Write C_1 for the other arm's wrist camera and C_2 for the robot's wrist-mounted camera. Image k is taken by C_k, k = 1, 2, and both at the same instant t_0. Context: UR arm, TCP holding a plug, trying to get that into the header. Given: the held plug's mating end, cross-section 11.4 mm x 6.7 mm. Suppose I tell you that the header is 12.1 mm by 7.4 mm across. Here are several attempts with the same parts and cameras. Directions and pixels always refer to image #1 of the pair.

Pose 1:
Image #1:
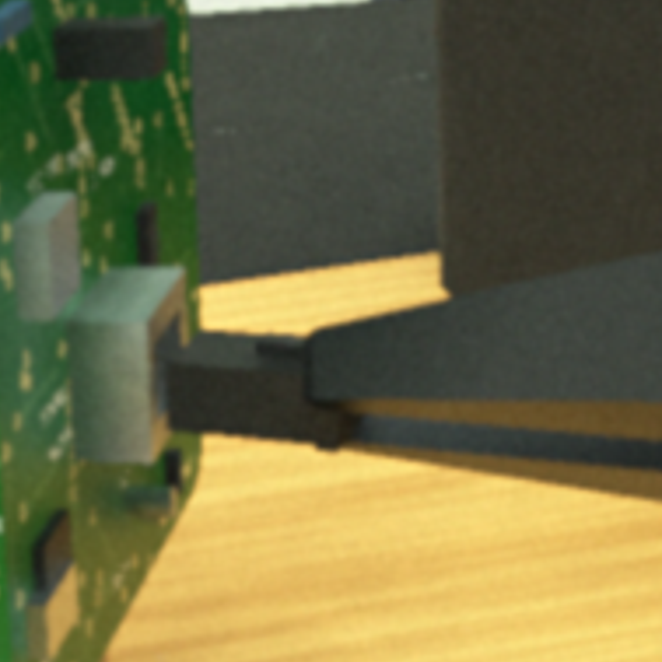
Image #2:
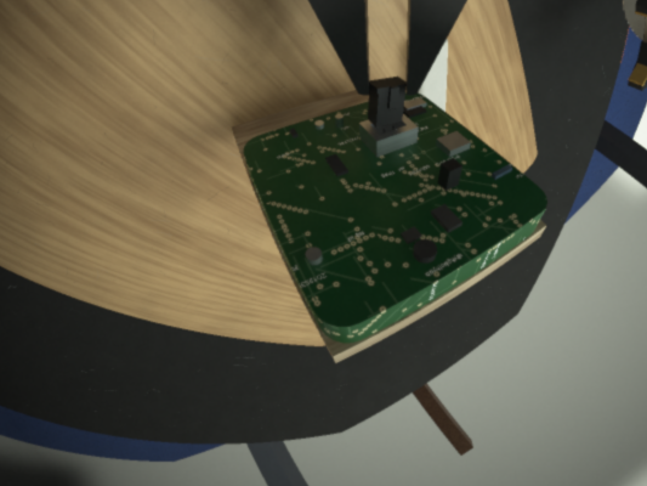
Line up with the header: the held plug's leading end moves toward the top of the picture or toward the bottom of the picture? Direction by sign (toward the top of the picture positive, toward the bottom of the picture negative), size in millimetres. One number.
1.4
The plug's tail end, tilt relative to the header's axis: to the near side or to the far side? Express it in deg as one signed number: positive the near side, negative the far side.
4
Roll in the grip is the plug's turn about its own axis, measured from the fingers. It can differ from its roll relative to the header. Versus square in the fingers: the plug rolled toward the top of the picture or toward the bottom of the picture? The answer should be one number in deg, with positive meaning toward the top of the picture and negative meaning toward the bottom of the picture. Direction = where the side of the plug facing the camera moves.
-31
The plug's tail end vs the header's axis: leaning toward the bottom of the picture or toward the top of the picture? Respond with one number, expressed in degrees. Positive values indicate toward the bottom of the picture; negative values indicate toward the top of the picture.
4
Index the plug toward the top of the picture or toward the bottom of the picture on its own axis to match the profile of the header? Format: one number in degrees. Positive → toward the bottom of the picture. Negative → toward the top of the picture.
0
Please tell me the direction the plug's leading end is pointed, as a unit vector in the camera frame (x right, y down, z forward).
[-0.90, -0.08, 0.44]

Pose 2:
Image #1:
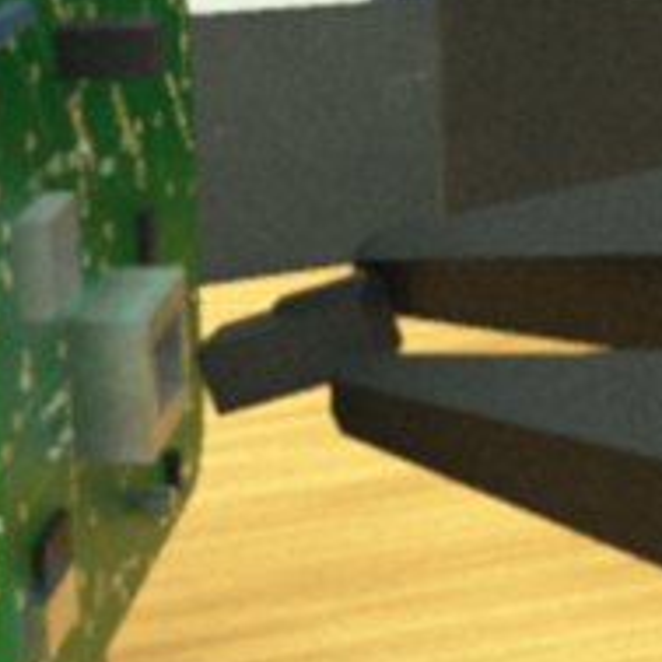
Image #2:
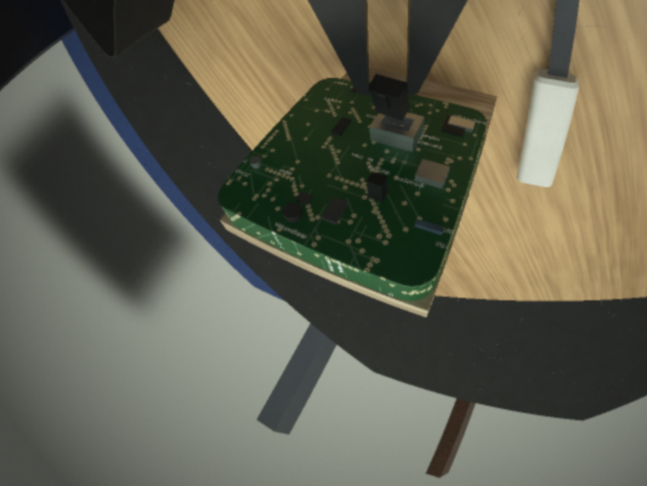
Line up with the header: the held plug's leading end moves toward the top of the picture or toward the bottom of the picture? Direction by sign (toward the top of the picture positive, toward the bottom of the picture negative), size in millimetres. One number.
0.6
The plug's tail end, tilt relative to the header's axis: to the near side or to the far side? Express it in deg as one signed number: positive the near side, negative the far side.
6
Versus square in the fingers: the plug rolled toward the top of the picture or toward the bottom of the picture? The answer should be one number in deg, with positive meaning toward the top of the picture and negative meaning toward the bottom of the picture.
26
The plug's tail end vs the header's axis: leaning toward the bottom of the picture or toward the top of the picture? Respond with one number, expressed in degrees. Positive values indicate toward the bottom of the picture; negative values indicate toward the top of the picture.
-18
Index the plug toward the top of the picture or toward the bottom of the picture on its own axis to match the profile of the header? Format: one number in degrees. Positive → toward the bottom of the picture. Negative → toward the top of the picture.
5
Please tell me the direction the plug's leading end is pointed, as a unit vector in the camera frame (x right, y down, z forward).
[-0.85, 0.30, 0.43]

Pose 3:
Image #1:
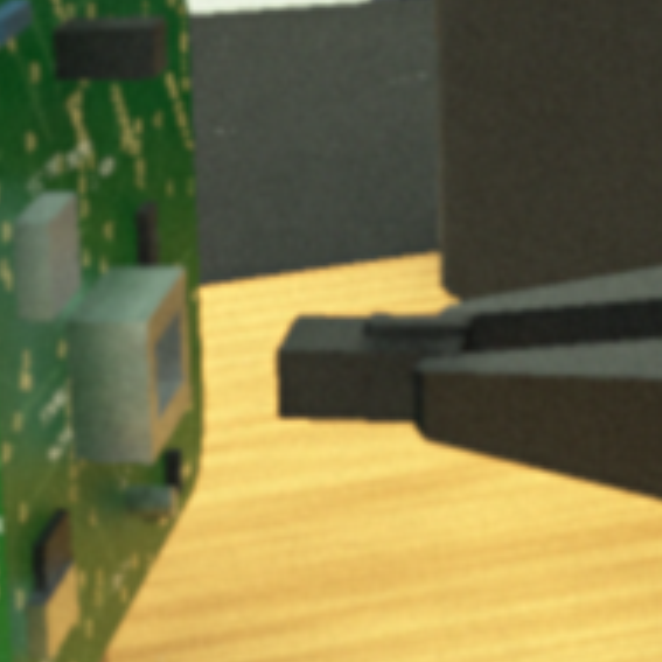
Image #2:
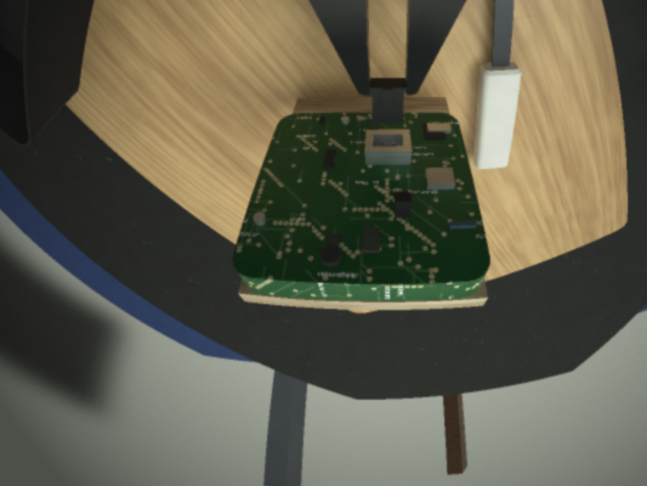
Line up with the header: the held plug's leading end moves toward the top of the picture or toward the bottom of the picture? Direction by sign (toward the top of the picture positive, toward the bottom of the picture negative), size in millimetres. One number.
0.0
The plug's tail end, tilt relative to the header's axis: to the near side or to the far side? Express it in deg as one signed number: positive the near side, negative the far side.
0
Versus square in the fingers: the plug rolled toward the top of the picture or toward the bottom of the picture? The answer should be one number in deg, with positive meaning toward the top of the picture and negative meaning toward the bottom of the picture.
0
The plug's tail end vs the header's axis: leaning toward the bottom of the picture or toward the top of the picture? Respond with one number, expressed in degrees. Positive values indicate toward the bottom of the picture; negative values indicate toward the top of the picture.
0
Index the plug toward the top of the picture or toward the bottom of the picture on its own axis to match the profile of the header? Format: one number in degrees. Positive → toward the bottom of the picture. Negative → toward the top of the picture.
0
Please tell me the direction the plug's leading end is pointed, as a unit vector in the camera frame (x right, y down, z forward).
[-0.93, -0.01, 0.37]

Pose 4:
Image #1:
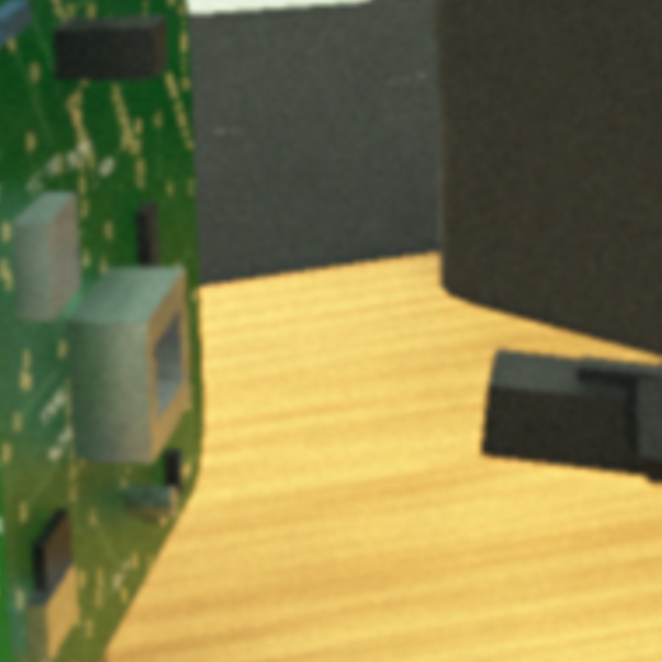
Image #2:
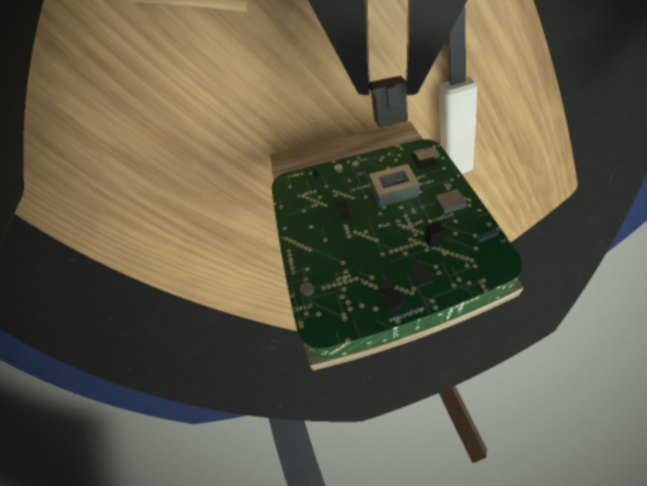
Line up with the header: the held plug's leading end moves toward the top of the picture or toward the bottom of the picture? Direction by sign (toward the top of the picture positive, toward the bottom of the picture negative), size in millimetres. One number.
2.7
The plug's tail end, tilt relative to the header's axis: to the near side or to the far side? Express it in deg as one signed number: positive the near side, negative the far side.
-3
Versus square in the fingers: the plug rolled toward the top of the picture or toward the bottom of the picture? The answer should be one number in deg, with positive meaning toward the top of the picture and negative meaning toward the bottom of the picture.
-18
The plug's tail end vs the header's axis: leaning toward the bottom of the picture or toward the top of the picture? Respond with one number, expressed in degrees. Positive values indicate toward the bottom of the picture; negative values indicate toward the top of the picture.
6
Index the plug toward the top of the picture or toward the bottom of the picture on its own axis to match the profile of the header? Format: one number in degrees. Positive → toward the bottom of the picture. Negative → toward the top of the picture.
1
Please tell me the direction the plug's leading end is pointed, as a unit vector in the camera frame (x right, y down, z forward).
[-0.94, -0.11, 0.32]

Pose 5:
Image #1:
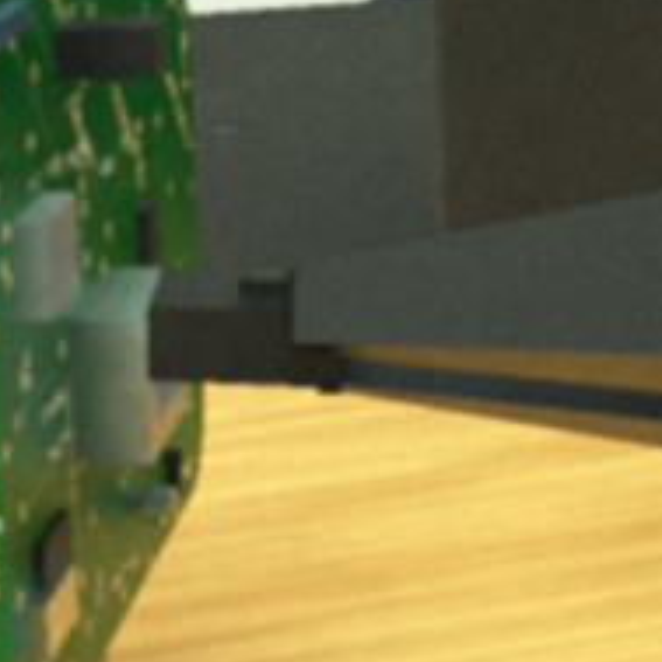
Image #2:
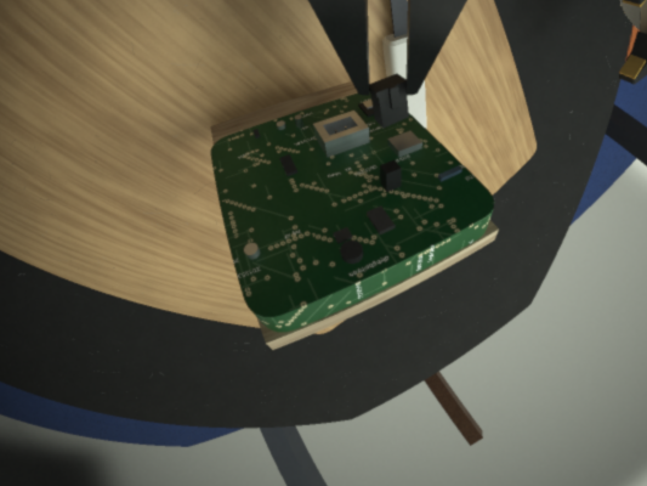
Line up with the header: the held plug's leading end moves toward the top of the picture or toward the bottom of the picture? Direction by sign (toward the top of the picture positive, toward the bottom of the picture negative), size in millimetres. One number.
-3.6
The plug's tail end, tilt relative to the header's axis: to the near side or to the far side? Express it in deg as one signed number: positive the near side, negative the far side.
-6
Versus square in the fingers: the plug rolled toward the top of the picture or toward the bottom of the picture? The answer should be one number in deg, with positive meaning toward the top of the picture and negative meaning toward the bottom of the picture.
-30
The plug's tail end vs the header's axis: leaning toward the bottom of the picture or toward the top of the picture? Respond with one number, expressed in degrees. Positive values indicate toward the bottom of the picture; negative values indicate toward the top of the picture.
1
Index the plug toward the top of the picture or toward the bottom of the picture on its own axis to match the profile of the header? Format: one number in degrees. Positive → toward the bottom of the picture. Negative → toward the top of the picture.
-2
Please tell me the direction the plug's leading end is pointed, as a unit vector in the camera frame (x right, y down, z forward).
[-0.96, -0.04, 0.28]

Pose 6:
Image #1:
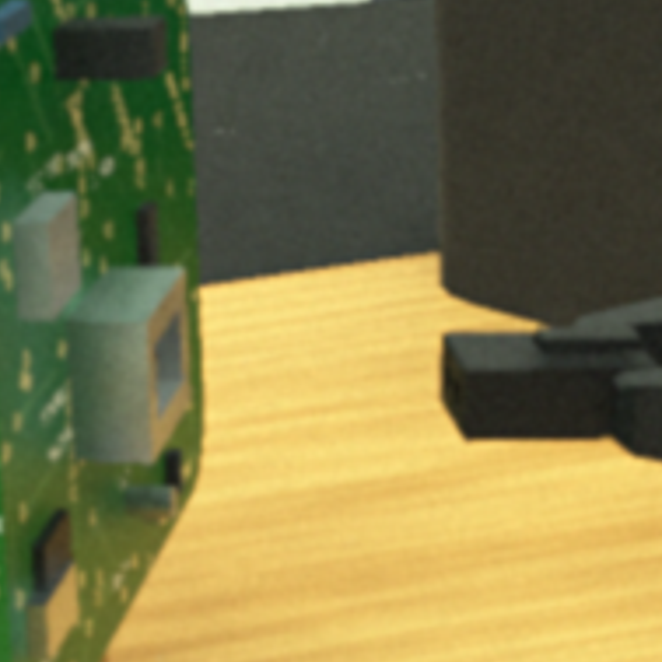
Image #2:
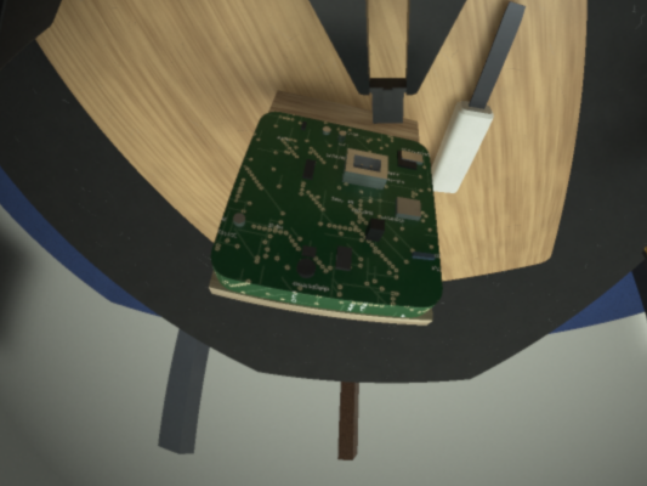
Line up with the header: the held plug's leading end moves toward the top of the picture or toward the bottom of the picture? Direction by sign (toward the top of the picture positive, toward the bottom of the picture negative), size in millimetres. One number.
1.5
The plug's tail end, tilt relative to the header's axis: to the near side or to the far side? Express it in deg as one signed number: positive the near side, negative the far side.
-16
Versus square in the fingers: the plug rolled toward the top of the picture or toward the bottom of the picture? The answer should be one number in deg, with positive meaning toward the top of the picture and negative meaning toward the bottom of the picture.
0
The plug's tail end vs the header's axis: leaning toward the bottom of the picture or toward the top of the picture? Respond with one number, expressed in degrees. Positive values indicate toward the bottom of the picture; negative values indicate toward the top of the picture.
-2
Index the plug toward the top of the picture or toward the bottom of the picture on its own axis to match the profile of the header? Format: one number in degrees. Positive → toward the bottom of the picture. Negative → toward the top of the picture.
0
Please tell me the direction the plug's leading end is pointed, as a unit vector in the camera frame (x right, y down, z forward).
[-1.00, 0.02, 0.10]
